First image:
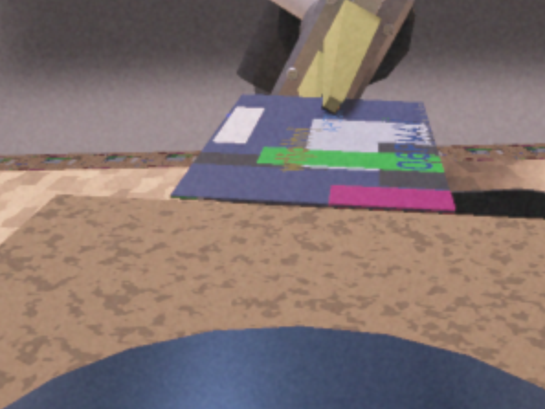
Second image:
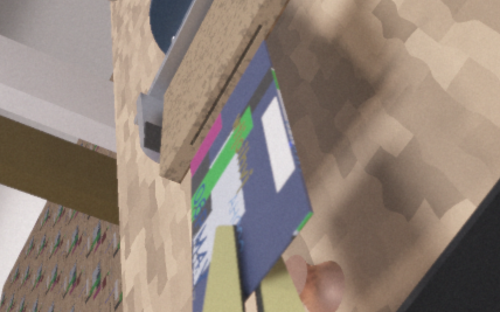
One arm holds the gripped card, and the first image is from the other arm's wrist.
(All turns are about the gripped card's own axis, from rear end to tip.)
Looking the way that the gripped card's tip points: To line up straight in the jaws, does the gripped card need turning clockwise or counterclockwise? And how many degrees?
counterclockwise, 26°
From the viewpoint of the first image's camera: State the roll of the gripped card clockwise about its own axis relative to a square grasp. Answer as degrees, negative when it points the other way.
-26
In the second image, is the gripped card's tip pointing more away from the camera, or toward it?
away
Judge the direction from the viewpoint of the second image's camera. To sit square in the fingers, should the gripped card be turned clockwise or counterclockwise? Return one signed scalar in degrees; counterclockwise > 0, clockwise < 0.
26
